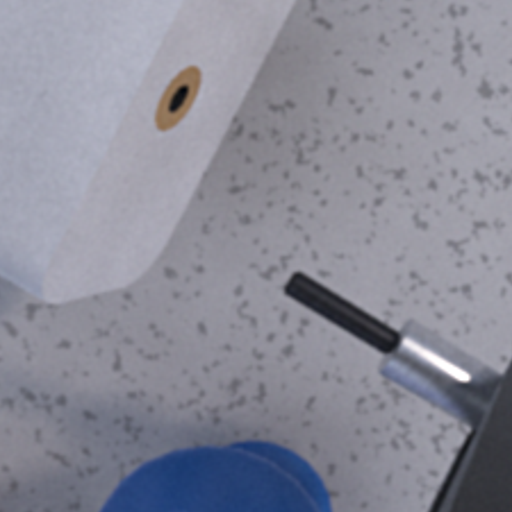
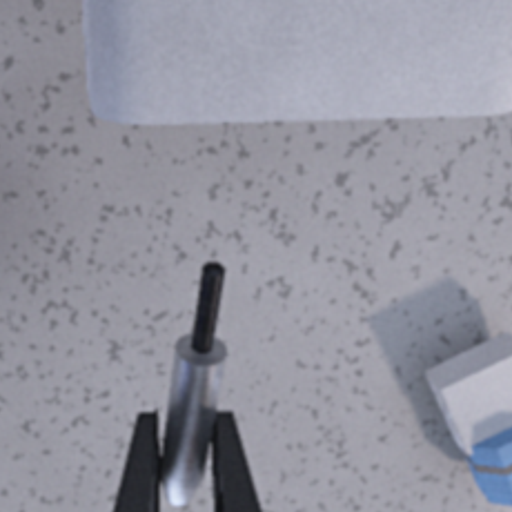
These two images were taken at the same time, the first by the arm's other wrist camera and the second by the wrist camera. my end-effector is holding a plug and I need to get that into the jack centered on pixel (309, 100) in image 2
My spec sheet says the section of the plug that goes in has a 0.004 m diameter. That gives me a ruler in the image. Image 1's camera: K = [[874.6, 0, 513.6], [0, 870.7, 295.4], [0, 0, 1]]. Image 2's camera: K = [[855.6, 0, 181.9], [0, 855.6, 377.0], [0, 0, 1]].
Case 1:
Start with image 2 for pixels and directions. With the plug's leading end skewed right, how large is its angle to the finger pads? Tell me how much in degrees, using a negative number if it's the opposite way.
+7

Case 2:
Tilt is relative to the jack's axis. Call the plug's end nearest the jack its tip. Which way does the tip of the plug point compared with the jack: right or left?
Right

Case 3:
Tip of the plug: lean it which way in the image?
Left

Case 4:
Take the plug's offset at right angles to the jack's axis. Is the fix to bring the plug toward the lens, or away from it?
Away from the lens, 4 mm.

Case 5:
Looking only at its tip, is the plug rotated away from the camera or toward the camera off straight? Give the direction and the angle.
Toward the camera, 10°

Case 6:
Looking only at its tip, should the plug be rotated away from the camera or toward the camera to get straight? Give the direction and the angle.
Away from the camera, 10°

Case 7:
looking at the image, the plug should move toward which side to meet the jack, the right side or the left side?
the right side
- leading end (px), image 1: (288, 280)
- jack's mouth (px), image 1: (178, 98)
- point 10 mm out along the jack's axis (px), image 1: (240, 134)
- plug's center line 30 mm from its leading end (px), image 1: (461, 386)
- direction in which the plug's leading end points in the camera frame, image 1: [-0.81, -0.53, -0.24]
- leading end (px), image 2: (214, 265)
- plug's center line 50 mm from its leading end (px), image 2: (182, 469)
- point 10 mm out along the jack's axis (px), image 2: (304, 164)
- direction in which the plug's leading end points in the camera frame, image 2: [0.11, -0.75, -0.66]
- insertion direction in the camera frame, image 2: [0.01, -0.86, -0.50]
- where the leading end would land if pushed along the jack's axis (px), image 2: (219, 104)
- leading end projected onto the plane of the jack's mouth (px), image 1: (129, 186)

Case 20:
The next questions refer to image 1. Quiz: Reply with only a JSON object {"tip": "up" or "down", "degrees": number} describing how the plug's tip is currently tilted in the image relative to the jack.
{"tip": "up", "degrees": 2}
